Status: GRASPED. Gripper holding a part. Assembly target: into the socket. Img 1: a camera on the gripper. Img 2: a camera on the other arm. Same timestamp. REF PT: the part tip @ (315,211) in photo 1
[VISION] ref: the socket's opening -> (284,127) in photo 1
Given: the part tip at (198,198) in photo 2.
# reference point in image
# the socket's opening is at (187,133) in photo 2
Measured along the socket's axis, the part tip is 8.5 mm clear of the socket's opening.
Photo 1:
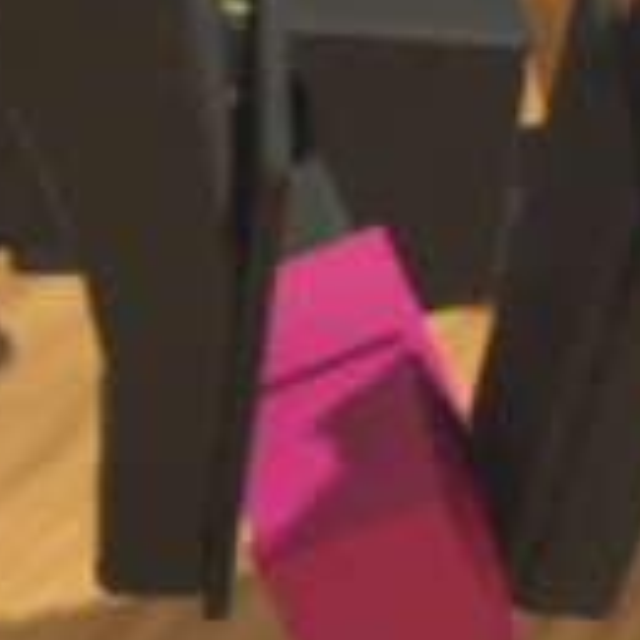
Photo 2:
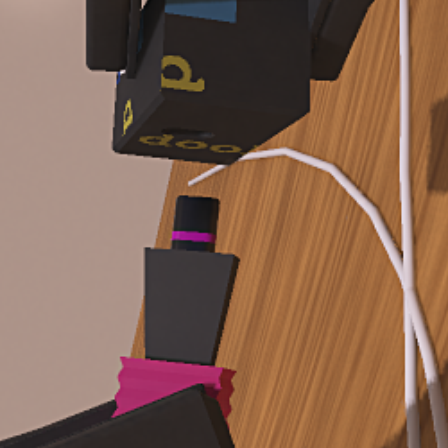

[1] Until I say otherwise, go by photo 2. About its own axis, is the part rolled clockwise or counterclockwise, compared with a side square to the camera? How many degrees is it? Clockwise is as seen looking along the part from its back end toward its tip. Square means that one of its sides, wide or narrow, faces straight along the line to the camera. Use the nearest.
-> counterclockwise, 13.4°
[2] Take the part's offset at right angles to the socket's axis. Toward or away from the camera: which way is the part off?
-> Toward the camera
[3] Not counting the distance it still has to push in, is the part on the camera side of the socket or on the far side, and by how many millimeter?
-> On the camera side, 1.0 mm.
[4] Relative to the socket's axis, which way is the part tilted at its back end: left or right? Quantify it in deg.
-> left, 3.0°
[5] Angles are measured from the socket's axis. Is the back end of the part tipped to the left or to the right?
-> left
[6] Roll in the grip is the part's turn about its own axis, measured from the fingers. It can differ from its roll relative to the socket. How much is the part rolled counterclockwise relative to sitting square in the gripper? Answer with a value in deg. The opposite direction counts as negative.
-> 27.8
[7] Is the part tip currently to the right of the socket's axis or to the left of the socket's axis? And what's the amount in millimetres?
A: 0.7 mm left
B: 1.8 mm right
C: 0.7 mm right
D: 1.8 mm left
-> B
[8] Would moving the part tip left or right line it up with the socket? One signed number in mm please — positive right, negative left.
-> -1.8
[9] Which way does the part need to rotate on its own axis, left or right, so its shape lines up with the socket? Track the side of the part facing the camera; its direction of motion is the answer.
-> right
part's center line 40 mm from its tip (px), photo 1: (379,555)
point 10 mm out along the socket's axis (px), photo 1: (294,197)
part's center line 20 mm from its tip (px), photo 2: (180,359)
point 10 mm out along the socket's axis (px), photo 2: (183,210)
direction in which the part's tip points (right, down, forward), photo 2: [0.12, -0.98, 0.13]
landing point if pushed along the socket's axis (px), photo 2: (201,132)
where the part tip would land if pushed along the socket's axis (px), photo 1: (306,151)
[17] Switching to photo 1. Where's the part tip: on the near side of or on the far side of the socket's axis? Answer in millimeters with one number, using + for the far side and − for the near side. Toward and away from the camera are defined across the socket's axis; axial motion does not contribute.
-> 1.7
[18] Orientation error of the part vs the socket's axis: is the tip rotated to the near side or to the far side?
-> far side
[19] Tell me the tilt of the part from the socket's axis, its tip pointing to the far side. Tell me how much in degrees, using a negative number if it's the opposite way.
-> 3.0
